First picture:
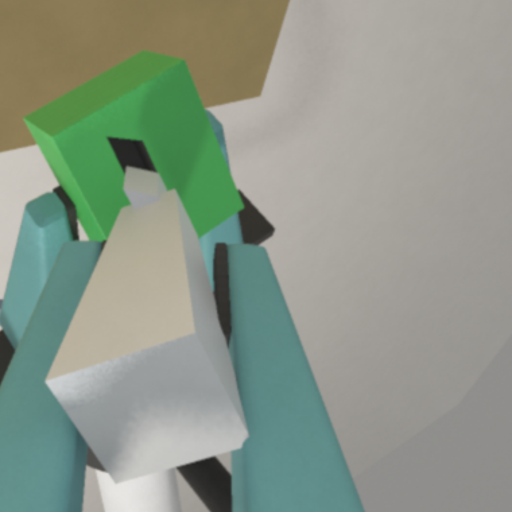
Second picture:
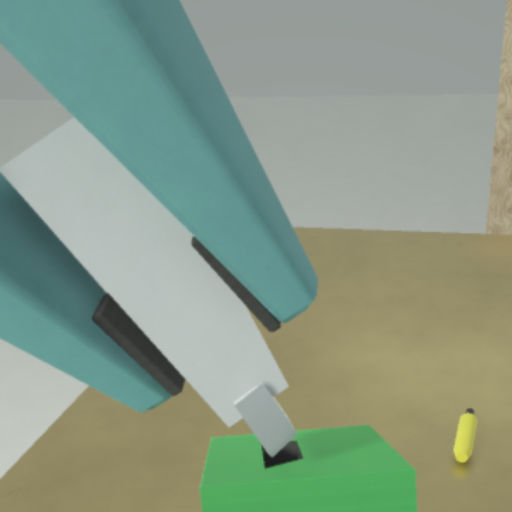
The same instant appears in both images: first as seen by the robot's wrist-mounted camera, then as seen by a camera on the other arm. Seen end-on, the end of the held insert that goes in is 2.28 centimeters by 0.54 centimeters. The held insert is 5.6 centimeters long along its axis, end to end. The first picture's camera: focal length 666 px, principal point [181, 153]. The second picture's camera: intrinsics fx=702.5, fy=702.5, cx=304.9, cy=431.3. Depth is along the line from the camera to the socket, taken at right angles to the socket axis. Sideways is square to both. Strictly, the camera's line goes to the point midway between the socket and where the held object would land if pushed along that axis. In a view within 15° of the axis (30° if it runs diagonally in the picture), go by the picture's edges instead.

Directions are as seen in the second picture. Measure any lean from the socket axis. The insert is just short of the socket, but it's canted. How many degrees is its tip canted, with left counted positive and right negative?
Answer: -30°
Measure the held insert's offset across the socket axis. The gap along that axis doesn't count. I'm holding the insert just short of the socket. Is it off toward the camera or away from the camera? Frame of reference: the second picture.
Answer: It's off toward the camera.
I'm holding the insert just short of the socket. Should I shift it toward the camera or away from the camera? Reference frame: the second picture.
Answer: I should shift it away from the camera.
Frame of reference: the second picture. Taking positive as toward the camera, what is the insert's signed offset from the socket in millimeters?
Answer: +5 mm
